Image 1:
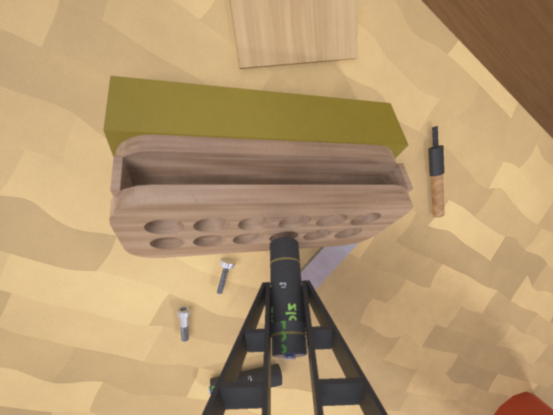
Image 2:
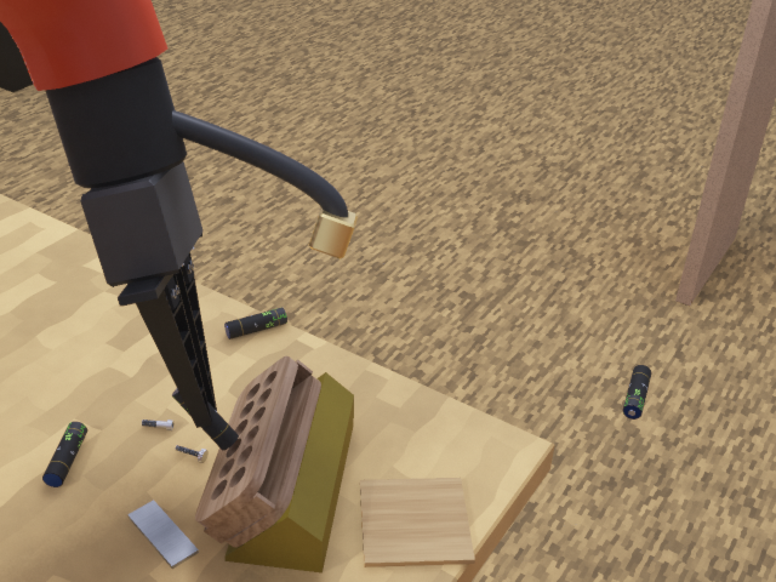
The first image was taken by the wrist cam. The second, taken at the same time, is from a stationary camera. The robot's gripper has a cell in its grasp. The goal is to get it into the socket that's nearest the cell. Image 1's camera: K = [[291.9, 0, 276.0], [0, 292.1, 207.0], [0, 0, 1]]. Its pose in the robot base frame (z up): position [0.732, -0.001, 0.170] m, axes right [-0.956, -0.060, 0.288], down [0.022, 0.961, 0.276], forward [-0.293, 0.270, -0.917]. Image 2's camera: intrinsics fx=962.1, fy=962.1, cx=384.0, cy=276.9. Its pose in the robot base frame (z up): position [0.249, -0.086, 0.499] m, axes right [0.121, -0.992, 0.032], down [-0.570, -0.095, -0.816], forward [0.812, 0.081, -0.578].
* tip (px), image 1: (284, 243)
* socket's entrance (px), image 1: (283, 237)
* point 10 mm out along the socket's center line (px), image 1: (287, 256)
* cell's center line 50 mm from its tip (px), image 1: (289, 356)
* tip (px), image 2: (230, 443)
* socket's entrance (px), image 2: (233, 448)
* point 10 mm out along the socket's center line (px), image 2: (222, 439)
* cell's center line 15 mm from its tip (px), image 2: (215, 426)
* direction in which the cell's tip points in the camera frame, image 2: [0.61, 0.75, 0.25]
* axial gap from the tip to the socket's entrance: 3.8 mm
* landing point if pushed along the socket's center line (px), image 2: (235, 446)
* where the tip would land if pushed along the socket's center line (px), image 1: (282, 236)
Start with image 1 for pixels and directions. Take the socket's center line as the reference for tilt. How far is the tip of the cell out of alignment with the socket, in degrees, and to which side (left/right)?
6 degrees, right
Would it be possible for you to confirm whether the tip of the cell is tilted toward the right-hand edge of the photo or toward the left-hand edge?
It is tilted toward the right-hand edge.
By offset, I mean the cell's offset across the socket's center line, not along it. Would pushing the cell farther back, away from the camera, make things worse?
No
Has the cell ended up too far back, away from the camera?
No
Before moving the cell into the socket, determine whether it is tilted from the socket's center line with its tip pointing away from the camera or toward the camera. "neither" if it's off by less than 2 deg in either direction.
away
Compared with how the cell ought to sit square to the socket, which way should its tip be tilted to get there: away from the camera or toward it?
Toward it
